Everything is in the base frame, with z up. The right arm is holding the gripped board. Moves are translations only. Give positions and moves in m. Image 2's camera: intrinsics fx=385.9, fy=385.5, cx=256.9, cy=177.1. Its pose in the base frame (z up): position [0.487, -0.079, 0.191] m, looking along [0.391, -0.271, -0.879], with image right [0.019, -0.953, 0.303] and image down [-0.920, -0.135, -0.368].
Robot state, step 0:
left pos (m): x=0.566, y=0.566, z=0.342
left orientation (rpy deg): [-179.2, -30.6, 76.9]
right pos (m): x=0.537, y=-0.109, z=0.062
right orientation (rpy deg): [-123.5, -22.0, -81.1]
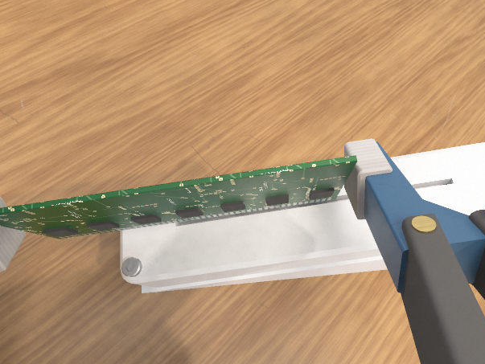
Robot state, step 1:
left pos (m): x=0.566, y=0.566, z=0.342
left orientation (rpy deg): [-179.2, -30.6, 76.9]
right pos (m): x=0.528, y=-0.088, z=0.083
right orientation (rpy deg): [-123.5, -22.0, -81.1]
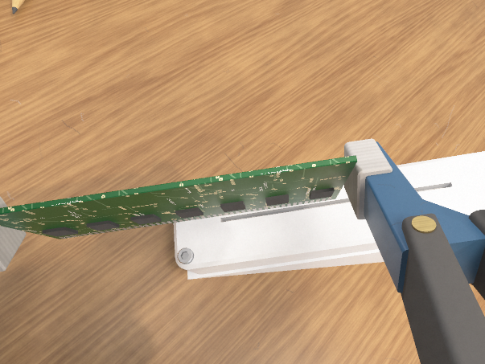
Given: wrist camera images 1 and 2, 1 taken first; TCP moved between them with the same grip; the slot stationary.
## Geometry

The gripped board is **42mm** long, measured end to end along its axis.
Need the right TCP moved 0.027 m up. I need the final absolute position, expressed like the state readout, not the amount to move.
x=0.528, y=-0.088, z=0.110
